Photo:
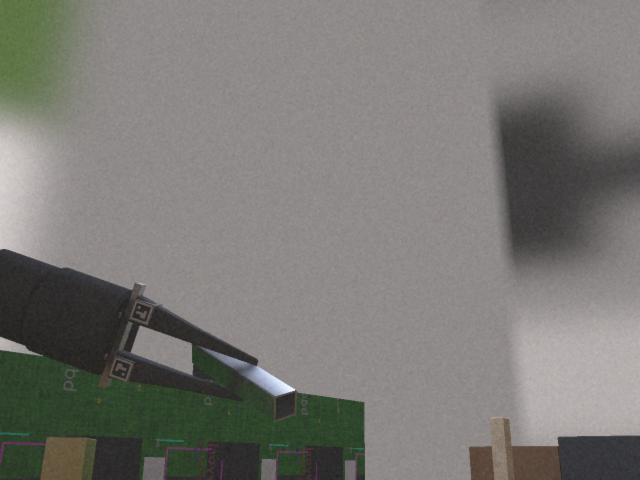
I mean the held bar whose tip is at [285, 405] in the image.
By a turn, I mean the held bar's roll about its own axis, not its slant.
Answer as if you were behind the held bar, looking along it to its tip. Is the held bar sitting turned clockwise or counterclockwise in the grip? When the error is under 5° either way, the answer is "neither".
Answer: clockwise

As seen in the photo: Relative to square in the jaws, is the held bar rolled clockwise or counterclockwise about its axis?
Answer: counterclockwise
